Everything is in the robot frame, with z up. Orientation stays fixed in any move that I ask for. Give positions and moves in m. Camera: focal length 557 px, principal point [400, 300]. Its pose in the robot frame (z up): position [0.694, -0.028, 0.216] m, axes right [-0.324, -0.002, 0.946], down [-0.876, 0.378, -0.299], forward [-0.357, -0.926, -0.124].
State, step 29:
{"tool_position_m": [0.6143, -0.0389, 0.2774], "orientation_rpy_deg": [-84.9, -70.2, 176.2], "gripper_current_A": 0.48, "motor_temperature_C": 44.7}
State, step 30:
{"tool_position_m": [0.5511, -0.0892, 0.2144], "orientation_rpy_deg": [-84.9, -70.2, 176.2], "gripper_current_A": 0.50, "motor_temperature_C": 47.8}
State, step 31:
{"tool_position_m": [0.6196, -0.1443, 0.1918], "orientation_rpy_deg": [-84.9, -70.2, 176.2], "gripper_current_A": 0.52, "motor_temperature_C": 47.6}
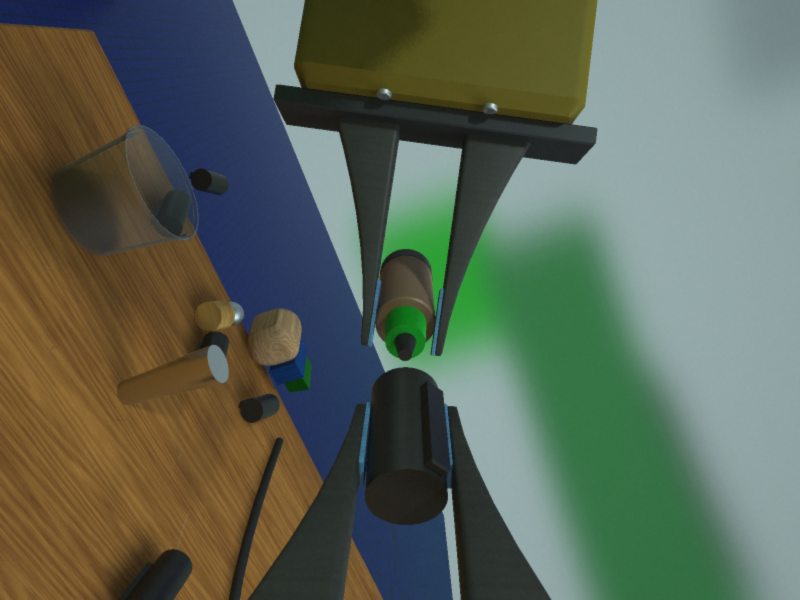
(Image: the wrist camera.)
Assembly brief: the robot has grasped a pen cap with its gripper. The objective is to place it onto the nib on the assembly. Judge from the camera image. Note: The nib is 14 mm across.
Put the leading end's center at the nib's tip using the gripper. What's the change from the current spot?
[-0.0026, -0.0257, -0.0007]

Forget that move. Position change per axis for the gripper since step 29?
[0.0053, -0.1054, -0.0856]

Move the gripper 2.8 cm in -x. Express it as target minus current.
[-0.0280, 0.0000, 0.0000]
